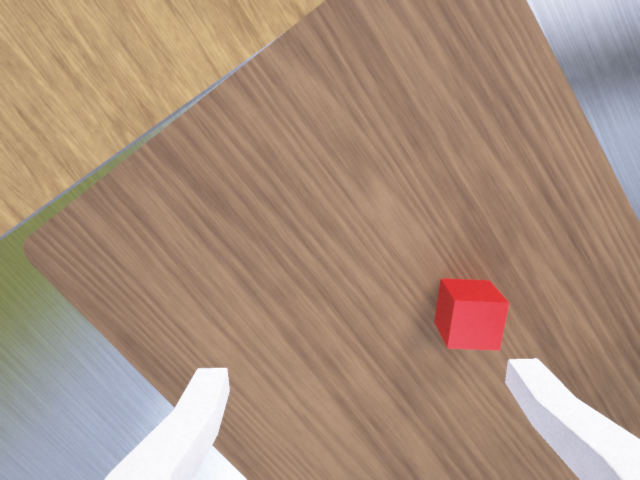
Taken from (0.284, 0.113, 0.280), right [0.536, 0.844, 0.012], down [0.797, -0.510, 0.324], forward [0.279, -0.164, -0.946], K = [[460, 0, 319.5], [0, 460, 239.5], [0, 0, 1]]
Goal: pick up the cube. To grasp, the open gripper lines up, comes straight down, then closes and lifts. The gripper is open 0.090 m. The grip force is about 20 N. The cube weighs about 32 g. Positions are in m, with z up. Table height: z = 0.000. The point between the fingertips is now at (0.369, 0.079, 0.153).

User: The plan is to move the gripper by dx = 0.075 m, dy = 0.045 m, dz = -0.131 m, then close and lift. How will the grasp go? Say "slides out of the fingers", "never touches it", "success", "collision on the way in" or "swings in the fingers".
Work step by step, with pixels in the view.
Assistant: Open fingertips: (394, 303) and (539, 299)
Their height above the table: 0.022 m
Way in: clear.
The fingers overlap it by 0.011 m from their tips.
Width at the pads: 0.032 m
Once gripped, the pads press on it head-on.
Weight: about 32 g
Center of mass: (469, 313), 0.013 m horizontally from the middle of where it's gripped
The pads can hold that.
Answer: success

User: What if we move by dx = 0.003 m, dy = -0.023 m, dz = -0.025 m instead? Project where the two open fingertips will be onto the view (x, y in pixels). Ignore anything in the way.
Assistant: (195, 374) and (429, 367)

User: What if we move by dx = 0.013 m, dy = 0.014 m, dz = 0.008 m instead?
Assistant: (283, 405) and (573, 396)

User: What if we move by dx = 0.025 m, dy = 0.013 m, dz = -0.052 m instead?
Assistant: (307, 334) and (510, 328)

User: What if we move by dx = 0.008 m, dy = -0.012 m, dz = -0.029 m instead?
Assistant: (227, 364) and (457, 357)

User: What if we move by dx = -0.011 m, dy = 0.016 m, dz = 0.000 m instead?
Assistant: (248, 330) and (537, 322)

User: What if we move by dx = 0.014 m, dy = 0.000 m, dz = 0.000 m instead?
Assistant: (254, 409) and (524, 401)

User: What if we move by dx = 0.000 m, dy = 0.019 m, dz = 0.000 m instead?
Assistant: (276, 352) and (559, 344)

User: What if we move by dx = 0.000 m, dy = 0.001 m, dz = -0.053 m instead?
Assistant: (252, 303) and (461, 297)
